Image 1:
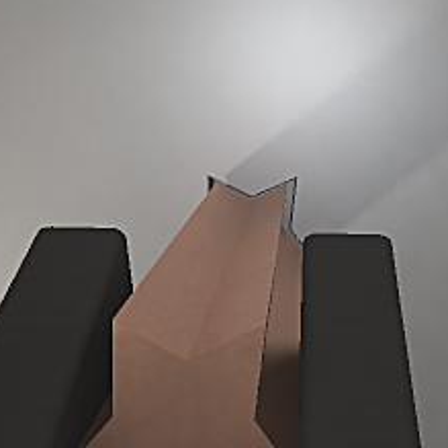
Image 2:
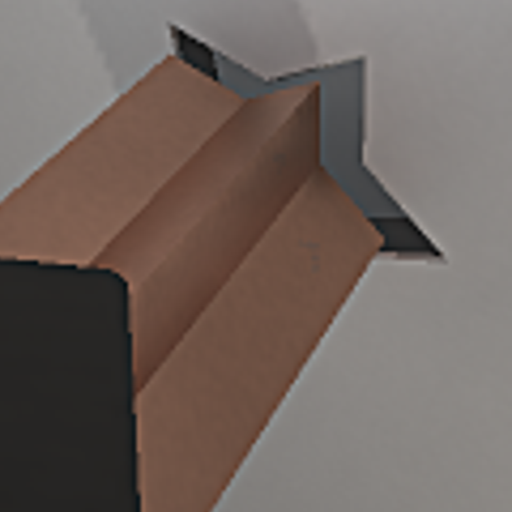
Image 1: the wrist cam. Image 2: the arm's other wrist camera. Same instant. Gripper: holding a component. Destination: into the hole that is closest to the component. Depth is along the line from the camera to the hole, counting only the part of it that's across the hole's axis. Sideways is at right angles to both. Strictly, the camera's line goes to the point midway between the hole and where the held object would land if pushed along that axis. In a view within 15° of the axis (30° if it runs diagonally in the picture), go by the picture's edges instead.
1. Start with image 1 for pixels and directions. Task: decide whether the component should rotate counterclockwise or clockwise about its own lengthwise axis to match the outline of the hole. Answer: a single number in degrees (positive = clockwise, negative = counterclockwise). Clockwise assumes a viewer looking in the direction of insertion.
0.0

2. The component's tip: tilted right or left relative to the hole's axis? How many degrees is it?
0.0 degrees

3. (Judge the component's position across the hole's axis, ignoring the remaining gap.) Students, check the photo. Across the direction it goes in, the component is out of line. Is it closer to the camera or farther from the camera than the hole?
Closer

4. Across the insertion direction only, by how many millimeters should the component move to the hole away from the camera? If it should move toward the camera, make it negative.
+1 mm
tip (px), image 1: (249, 235)
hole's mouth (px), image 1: (249, 242)
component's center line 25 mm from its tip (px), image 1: (231, 290)
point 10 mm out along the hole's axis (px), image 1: (243, 261)
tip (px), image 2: (253, 169)
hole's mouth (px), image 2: (275, 170)
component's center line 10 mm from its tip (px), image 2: (190, 242)
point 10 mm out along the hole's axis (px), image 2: (214, 243)
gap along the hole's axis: 1 mm
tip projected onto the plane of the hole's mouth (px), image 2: (259, 161)
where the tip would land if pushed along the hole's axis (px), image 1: (250, 234)
